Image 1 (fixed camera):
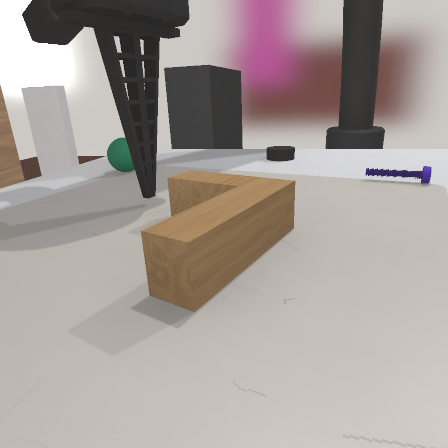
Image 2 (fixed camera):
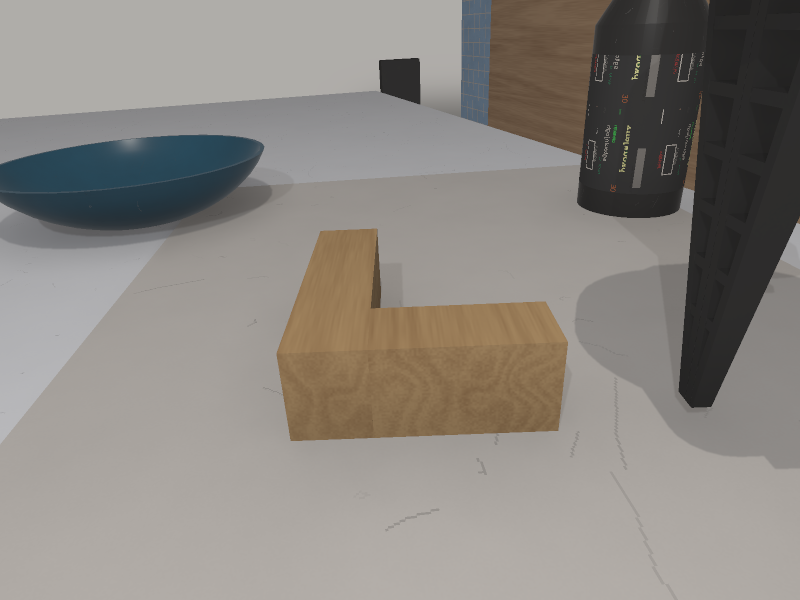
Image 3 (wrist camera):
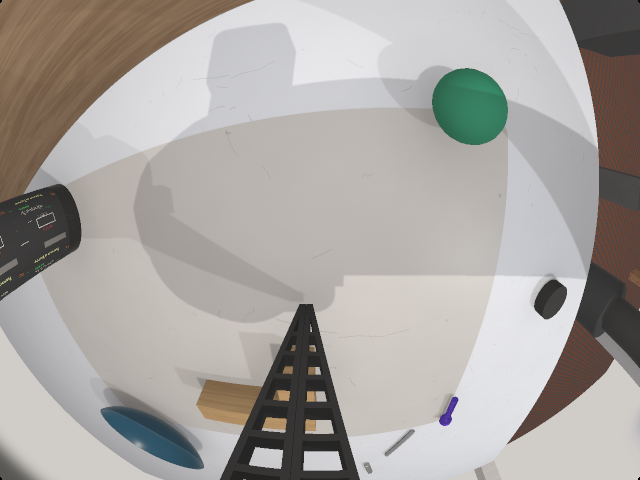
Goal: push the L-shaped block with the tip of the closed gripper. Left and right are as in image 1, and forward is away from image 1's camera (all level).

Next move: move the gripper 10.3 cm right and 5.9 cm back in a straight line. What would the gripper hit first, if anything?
The L-shaped block
